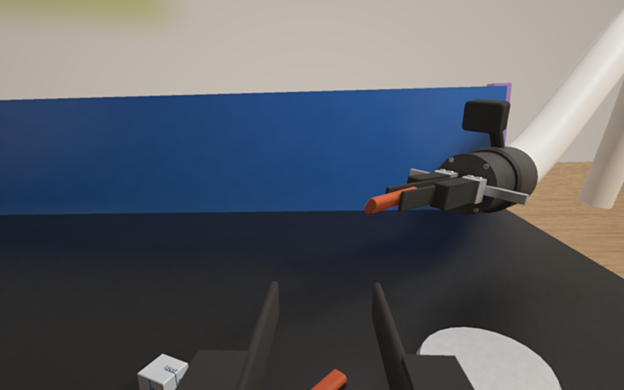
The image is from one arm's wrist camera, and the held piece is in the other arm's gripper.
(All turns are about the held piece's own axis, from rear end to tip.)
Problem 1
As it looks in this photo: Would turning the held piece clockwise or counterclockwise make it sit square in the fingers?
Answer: counterclockwise
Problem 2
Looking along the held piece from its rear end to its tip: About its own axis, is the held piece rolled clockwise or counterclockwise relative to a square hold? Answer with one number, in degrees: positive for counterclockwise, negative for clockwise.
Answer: 27
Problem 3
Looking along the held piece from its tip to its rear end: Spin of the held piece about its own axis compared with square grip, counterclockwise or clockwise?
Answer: clockwise
